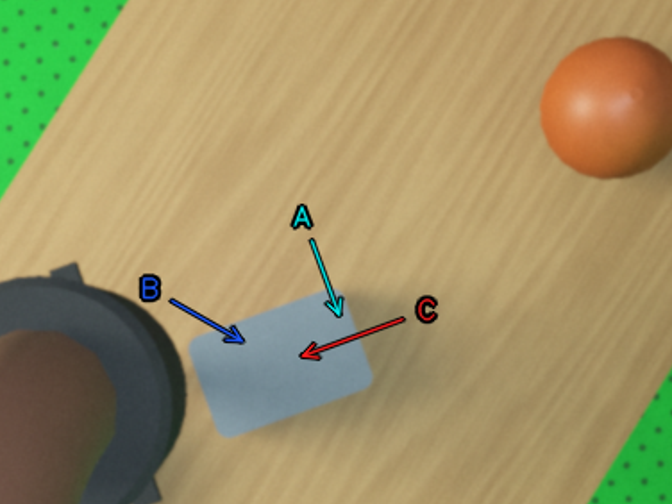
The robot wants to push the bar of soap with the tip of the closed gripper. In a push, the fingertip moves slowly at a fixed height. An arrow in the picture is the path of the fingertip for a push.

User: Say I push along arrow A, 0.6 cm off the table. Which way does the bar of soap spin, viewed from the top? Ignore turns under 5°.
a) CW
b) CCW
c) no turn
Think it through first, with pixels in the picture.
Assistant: The push goes from (311, 240) to (338, 314).
In the picture, it goes mostly down.
The center of mass is at (279, 362).
The push's line passes right of the center of mass.
Pushing down, right of the center of mass, turns it clockwise.
Answer: a
